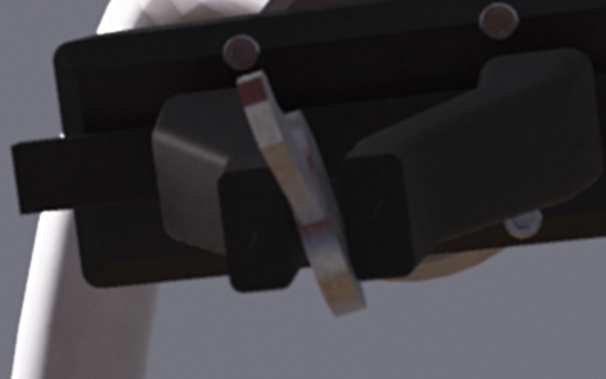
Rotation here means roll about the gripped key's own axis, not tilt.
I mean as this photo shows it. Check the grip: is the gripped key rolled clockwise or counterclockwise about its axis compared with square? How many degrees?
counterclockwise, 12°
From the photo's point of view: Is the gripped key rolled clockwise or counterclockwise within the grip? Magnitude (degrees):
counterclockwise, 12°
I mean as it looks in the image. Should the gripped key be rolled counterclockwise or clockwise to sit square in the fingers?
clockwise
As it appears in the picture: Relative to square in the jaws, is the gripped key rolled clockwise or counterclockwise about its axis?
counterclockwise
